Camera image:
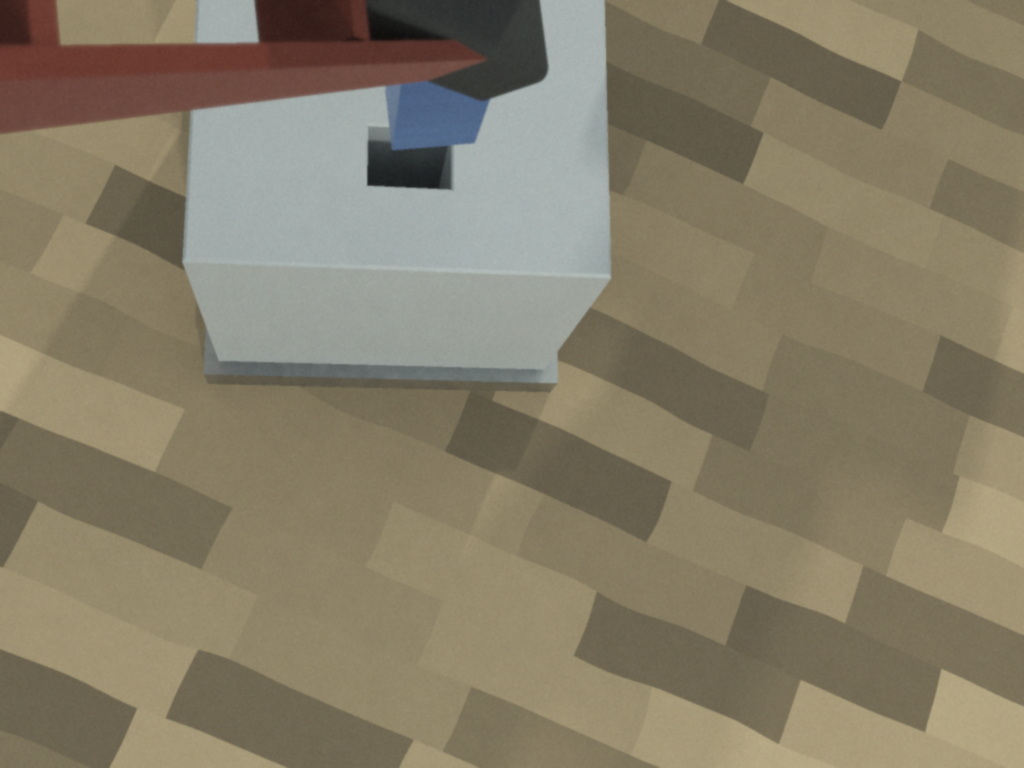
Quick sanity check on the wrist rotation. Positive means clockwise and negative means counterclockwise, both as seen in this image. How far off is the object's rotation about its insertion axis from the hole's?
-8°
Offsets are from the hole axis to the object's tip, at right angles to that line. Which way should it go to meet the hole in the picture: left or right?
Left
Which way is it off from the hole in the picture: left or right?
Right
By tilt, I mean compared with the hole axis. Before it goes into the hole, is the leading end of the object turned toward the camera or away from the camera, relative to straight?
away
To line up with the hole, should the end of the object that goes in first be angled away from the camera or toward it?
toward
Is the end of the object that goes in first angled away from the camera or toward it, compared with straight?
away
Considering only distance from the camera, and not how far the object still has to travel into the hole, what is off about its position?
It is too close to the camera
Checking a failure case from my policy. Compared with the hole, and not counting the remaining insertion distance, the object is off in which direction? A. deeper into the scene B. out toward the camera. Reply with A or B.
B
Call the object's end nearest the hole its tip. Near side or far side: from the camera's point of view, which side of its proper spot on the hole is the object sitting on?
Near side
